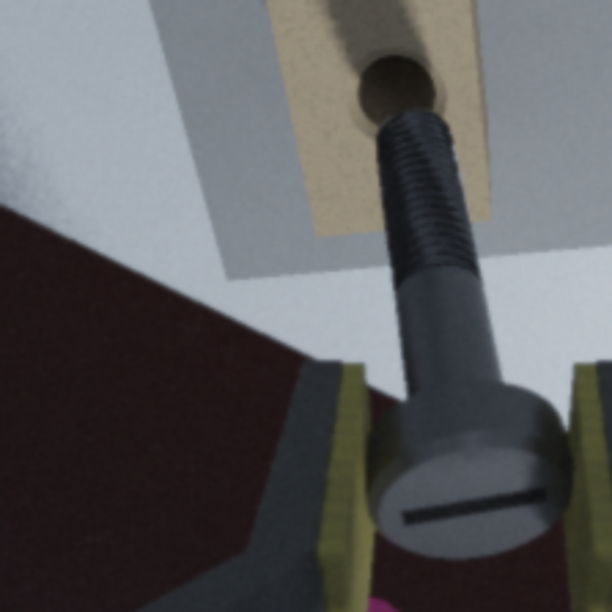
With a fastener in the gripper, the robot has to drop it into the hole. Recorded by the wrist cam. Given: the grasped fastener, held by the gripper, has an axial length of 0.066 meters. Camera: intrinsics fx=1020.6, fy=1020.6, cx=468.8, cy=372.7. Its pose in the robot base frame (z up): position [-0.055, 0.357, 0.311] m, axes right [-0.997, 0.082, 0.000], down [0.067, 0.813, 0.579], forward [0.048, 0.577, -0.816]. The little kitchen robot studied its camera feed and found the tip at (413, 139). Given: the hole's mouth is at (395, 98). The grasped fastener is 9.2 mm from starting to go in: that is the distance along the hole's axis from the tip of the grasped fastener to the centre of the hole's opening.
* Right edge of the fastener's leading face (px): (451, 142)
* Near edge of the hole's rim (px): (401, 59)
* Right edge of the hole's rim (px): (435, 104)
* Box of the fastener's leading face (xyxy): [375, 106, 451, 171]
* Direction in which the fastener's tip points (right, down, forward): [-0.13, -0.74, 0.66]
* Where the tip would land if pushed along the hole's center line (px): (416, 116)
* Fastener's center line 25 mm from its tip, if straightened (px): (405, 215)

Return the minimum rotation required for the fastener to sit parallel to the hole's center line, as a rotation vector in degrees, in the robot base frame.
[14, 7, 0]

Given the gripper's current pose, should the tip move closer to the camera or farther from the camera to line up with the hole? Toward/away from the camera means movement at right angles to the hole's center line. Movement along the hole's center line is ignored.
Closer

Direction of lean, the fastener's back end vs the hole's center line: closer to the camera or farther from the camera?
Farther

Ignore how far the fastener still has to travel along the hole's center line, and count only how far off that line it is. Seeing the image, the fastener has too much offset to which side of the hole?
The right

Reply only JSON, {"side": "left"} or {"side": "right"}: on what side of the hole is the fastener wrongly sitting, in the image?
{"side": "right"}

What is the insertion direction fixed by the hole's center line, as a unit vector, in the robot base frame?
[0.00, 0.00, -1.00]

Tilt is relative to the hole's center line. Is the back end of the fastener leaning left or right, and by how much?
Right, 9.8°

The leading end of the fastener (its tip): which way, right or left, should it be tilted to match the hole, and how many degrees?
Right, 9.8°

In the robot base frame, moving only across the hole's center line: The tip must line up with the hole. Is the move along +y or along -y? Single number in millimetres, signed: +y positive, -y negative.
-3.2
